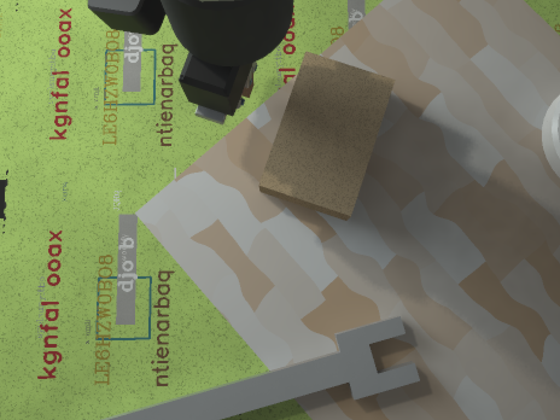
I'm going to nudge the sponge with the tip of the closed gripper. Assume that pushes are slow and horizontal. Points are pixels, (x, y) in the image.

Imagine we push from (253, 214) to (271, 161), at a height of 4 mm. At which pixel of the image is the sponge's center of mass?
(326, 136)

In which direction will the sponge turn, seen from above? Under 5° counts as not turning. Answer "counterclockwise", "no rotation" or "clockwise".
clockwise
